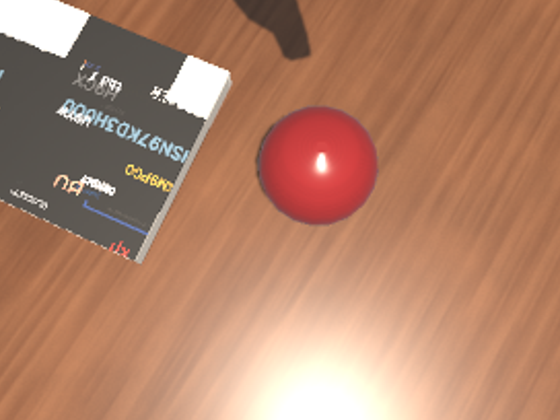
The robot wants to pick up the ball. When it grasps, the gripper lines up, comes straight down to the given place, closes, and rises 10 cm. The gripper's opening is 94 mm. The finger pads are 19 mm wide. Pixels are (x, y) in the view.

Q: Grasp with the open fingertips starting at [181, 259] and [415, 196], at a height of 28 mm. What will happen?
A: A finger catches its edge, and pushes it aside.
